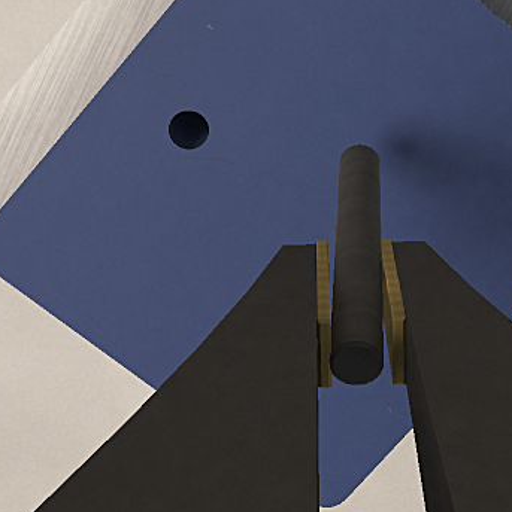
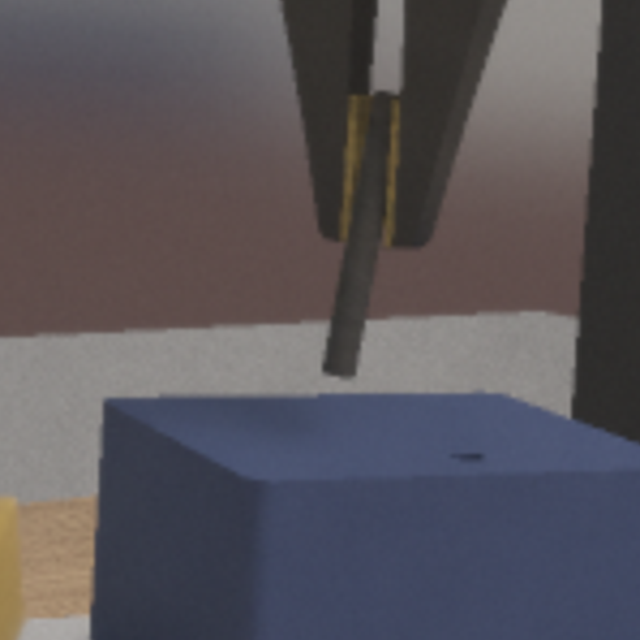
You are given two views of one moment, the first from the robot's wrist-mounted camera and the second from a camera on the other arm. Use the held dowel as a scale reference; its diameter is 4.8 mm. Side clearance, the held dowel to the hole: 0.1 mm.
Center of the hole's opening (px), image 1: (188,130)
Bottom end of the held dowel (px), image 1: (359,161)
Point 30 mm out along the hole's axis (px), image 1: (156,204)
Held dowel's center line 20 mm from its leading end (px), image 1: (358,248)
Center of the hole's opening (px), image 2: (467,456)
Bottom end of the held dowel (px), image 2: (337,376)
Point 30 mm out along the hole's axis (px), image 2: (483,234)
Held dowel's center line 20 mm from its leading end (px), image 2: (364,233)
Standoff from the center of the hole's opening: 8.1 mm
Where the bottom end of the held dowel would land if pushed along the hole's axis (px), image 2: (333,434)
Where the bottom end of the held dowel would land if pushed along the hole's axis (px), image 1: (357,143)
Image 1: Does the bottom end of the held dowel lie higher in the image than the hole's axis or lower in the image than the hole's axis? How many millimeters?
2.1 mm lower
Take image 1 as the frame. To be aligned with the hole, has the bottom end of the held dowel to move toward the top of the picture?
Yes
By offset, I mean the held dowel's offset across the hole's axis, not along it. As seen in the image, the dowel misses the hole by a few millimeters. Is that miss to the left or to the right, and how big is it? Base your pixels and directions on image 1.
To the right, 20.9 mm
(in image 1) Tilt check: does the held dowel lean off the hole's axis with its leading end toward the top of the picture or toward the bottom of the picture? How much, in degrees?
11° up
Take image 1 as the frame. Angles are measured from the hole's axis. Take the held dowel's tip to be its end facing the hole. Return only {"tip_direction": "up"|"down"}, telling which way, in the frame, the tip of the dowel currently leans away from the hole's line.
{"tip_direction": "up"}
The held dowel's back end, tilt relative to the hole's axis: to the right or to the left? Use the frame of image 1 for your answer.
Left
